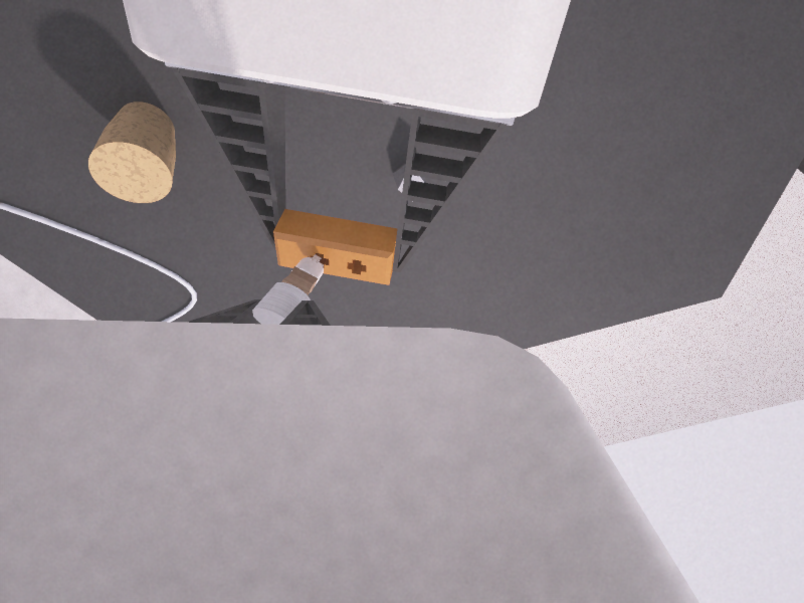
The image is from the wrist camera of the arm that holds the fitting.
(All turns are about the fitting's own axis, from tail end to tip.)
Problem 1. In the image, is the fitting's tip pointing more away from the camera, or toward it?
Away
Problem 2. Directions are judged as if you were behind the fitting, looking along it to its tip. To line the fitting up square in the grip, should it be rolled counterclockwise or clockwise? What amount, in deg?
28.6° counterclockwise
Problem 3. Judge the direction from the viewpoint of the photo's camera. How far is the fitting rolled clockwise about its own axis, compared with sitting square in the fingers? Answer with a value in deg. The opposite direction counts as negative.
28.6
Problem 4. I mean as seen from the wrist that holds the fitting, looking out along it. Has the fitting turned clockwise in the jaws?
Yes
